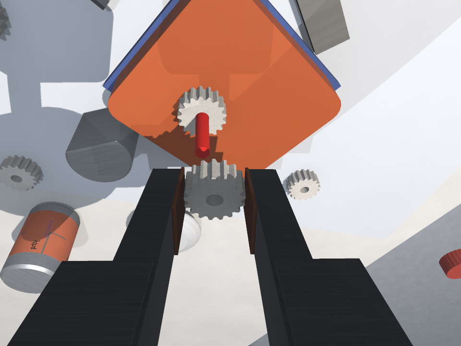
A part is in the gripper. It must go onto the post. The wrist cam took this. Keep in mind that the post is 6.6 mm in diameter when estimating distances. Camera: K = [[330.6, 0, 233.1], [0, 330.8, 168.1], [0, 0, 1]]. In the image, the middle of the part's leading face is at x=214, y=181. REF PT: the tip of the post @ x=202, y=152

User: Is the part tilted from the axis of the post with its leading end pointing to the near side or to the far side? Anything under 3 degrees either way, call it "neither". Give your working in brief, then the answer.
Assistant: Leading end at x=214, y=181
10 mm back along its center line: x=214, y=199
If it were straight, that would be at x=215, y=199
The difference has a component of 0.1 px to the far side
At about 1.71 px/mm, that's 0.1 / 1.71 = 0.1 mm
Its back end leans asin(0.1 / 10) = 1° that way, so its leading end points to the near side
Answer: neither

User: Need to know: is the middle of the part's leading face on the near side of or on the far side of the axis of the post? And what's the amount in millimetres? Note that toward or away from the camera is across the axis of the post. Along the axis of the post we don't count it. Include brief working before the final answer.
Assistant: Leading end at x=214, y=181, post at x=202, y=152
Gap along the axis ≈ 16.2 mm
Pushed straight on, it lands at x=213, y=155
Its miss has a component of 3.5 px to the far side
Scale that way ≈ 1.7 px/mm
Offset = 3.5 / 1.7 = 2.1 mm
Answer: far side, 2.1 mm
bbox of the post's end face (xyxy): [195, 146, 209, 158]
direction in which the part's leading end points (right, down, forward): [-0.04, -0.68, 0.73]
